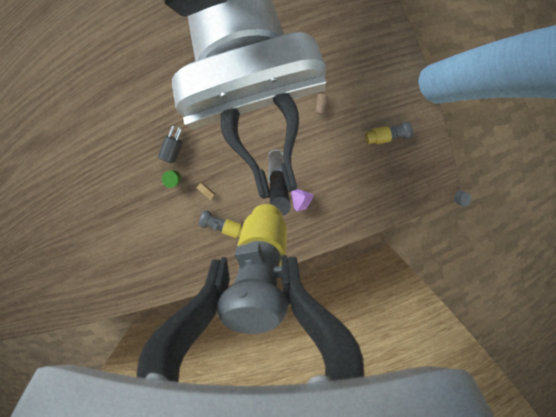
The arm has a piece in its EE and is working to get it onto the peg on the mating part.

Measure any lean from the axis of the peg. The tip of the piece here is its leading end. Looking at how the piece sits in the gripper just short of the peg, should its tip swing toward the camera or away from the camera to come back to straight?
Its tip should swing 5° away from the camera.
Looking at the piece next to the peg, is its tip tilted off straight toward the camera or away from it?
Its tip is tilted off toward the camera.
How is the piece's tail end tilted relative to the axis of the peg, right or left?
left
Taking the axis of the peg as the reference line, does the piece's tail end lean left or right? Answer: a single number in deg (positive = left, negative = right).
5
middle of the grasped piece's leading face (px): (267,217)
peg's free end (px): (280,206)
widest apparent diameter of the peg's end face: 21 px
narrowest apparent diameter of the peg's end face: 19 px
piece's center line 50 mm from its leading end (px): (256,281)
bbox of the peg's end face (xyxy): [269, 197, 290, 216]
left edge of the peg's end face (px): (269,207)
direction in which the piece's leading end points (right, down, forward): [0.06, -0.48, 0.88]
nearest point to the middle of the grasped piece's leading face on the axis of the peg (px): (281,216)
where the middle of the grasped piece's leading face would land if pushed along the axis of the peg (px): (267,207)
